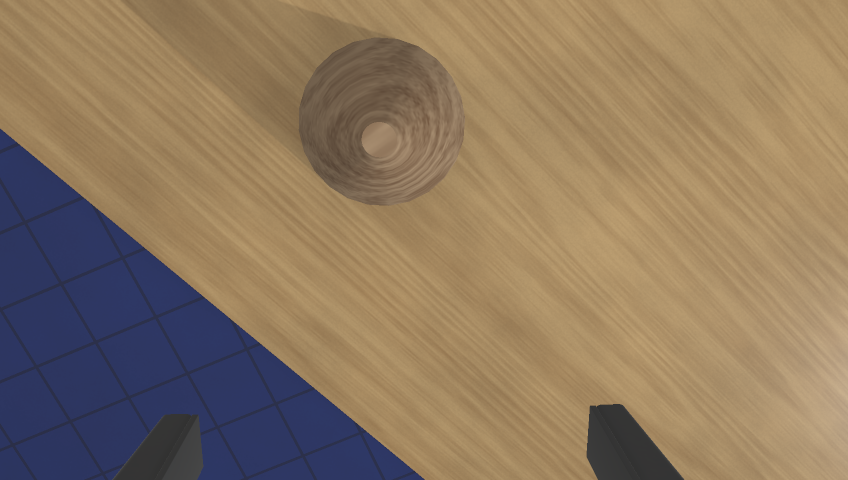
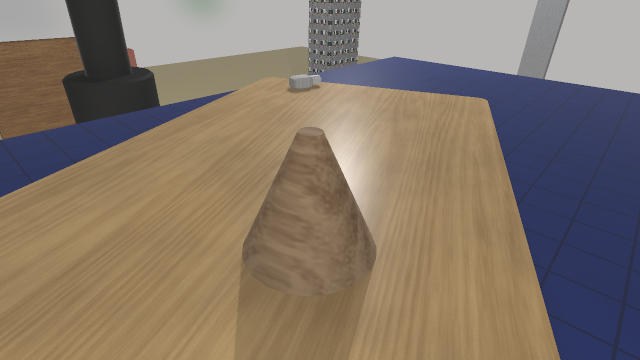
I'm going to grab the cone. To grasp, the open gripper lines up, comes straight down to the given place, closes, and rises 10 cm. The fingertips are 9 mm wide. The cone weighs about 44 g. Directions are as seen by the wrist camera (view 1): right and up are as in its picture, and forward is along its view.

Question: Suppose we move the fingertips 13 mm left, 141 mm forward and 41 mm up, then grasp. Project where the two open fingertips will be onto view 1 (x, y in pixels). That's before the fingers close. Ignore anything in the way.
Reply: (293, 213) and (458, 211)

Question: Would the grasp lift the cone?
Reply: No
